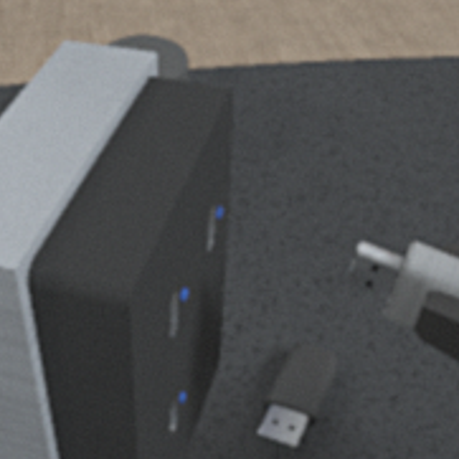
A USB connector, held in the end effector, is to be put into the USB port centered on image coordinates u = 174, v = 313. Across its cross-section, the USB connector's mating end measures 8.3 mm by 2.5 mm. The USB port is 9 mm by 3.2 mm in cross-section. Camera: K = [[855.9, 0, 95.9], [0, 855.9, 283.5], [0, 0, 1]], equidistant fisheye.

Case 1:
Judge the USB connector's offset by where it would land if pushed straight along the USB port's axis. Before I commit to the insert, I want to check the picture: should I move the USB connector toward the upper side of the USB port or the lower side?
Move it toward the lower side in the picture.
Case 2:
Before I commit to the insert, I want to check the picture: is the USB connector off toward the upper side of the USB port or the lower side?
It's off toward the upper side in the picture.
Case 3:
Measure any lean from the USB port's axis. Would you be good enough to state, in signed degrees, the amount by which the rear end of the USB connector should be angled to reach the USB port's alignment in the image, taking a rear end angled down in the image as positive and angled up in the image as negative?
-9.2°
